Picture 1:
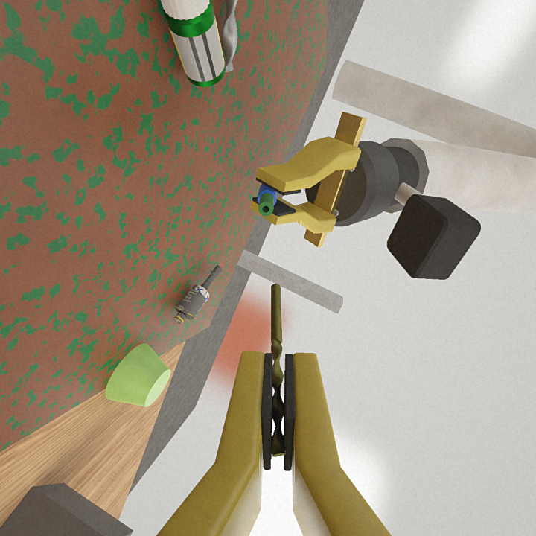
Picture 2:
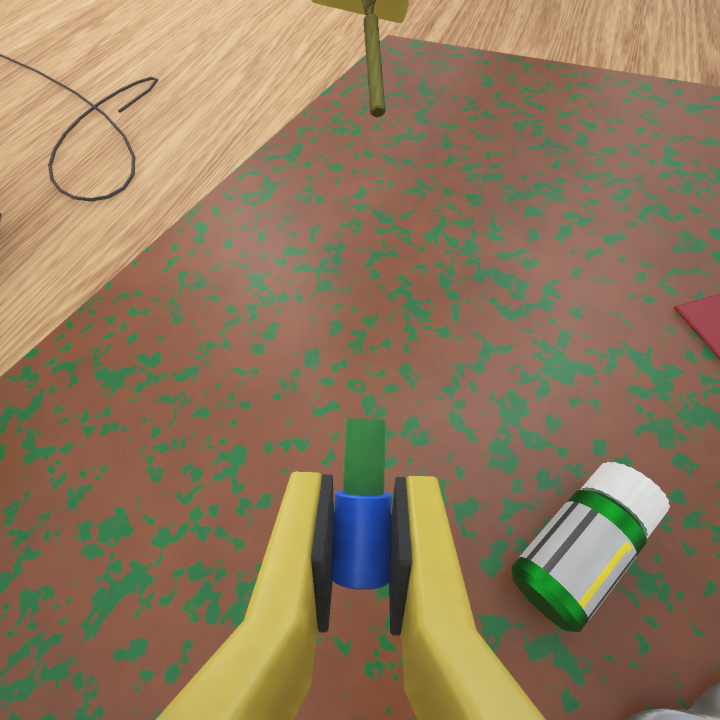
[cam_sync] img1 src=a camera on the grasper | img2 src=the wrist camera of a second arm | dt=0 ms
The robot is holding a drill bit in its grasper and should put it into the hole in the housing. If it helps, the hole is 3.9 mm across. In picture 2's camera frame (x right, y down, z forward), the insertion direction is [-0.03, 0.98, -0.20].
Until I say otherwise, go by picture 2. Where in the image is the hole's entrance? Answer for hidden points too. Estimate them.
(365, 419)

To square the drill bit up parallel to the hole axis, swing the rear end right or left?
right

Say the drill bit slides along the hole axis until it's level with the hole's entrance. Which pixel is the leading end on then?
(369, 418)

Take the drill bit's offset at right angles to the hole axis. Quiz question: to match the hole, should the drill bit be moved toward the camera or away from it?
Away from it

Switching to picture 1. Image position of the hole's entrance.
(265, 209)

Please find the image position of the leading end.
(275, 286)

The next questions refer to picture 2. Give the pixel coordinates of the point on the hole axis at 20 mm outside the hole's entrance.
(368, 324)

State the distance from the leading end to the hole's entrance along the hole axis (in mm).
66.4

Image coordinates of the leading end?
(377, 112)

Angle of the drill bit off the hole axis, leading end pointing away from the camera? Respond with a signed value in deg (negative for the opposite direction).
3

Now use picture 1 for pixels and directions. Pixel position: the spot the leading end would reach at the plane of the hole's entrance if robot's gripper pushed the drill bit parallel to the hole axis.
(278, 210)

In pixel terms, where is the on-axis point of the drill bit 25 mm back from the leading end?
(276, 346)

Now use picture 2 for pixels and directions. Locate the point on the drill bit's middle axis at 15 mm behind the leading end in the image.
(373, 52)

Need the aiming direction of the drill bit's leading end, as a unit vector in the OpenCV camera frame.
[0.06, 0.99, -0.15]

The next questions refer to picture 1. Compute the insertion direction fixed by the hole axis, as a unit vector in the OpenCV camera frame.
[0.04, -0.56, 0.83]

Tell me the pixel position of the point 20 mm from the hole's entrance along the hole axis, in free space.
(263, 225)

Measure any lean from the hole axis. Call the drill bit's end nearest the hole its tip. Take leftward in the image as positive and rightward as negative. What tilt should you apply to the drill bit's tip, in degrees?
-2°

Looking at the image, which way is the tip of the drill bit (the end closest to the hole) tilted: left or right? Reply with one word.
left
